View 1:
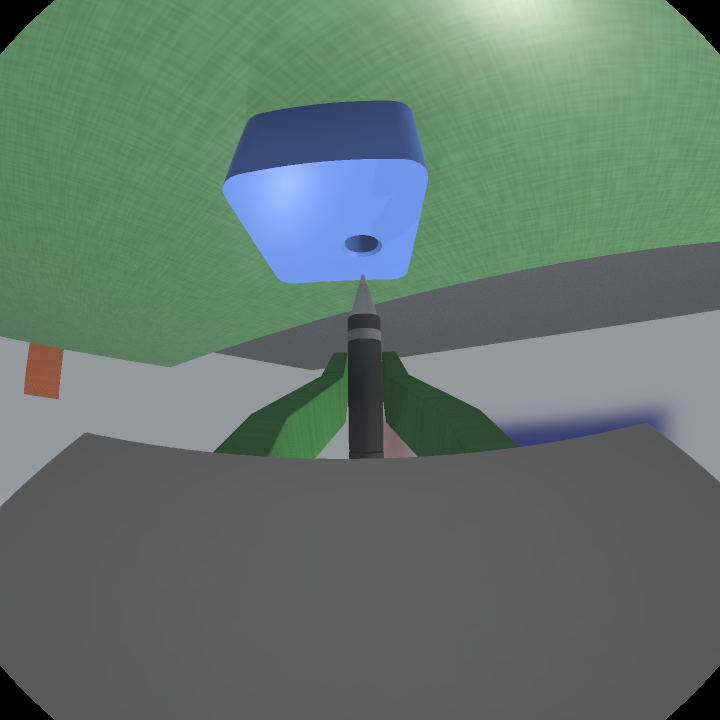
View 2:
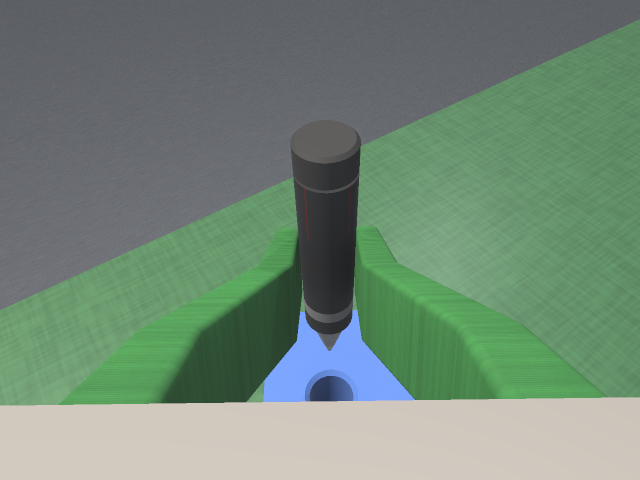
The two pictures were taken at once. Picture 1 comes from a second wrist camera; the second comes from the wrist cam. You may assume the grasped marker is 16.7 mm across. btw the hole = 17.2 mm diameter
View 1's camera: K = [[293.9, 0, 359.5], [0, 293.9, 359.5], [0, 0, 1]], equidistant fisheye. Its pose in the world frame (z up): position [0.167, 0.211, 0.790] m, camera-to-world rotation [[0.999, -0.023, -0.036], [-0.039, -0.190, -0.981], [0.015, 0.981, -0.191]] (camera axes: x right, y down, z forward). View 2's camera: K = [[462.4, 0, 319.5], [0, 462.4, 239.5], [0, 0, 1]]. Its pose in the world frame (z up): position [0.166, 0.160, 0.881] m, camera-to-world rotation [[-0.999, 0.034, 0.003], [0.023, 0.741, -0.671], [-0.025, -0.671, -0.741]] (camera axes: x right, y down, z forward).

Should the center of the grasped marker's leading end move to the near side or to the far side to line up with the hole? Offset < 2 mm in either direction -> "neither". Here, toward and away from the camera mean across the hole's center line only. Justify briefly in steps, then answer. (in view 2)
View 2: leading end at (329, 349), hole at (331, 394)
View 1: leading end at (363, 275), hole at (361, 246)
Let g be the gap along the axis, d the offset away from view 2's camera, and s the offset to the right in view 2
s ≈ -0.5 mm
In view 2 it looks 17.1 mm out along the axis: 0.4 g + 0.92 d = 17.1
In view 1 it looks 15.5 mm out along the axis: 0.84 g + 0.55 d = 15.5
Solving: g = 8.8 mm, d = 14.8 mm
Answer: near side
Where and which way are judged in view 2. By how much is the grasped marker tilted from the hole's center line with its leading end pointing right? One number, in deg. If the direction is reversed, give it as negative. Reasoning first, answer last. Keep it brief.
Leading end at (329, 349)
50 mm back along its center line: (328, 270)
If it were straight, that would be at (328, 270)
The difference has a component of 0.0 px left
At about 3.16 px/mm, that's 0.0 / 3.16 = 0.0 mm
Its back end leans asin(0.0 / 50) = 0° that way
Answer: 0
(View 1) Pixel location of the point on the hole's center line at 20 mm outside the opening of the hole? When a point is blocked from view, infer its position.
(362, 281)
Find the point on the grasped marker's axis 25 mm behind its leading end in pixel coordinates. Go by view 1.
(363, 318)
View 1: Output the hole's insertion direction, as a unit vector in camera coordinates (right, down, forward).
[-0.02, -0.98, 0.19]
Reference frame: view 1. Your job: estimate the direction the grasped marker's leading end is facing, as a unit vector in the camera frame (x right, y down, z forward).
[-0.02, -0.98, 0.19]
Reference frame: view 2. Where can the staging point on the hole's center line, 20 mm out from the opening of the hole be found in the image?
(331, 370)
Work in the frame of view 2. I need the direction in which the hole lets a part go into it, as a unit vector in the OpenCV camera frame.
[0.02, 0.67, 0.74]
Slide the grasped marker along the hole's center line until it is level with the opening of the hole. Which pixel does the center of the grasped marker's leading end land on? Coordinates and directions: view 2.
(329, 359)
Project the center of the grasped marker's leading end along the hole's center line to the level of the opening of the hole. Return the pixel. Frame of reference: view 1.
(362, 261)
